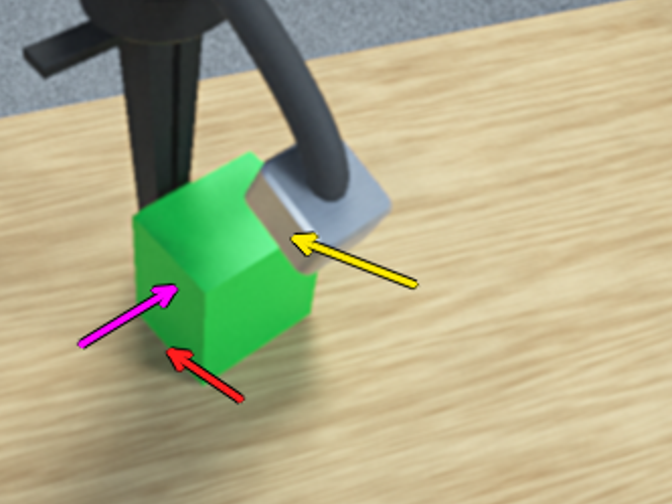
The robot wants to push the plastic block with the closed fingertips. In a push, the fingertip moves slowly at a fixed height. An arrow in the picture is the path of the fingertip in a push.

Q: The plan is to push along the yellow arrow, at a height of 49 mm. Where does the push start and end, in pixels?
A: From [414, 284] to [295, 238]

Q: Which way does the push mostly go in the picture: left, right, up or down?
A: left

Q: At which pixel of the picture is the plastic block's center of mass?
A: [226, 267]

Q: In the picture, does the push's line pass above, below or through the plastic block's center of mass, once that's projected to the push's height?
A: Above it

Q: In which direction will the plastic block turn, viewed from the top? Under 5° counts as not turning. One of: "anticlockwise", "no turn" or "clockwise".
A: anticlockwise
